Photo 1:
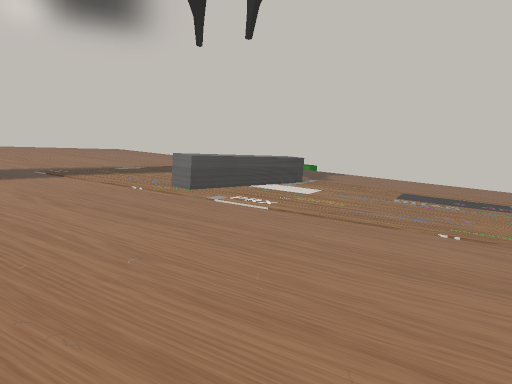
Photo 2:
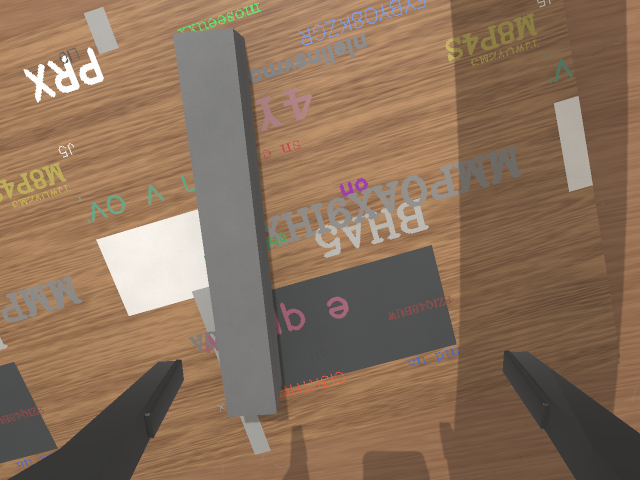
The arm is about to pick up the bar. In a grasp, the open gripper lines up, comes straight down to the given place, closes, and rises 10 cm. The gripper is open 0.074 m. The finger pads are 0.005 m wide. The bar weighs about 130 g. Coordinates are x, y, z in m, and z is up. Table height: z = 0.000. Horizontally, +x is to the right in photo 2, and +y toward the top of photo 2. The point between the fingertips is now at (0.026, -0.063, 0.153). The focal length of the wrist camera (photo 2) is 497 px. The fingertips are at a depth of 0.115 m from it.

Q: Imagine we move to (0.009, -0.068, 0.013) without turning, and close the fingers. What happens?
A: A finger hits the bar on the way in.

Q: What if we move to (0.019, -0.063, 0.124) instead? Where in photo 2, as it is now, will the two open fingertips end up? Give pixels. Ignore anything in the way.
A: (187, 317) and (443, 310)

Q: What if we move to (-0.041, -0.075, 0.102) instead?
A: (30, 324) and (246, 318)

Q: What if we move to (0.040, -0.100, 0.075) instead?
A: (276, 352) and (459, 348)

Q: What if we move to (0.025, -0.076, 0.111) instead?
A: (220, 337) and (450, 331)

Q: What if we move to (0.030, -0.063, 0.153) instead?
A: (200, 369) and (520, 361)

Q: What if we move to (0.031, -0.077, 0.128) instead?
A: (225, 369) and (482, 362)
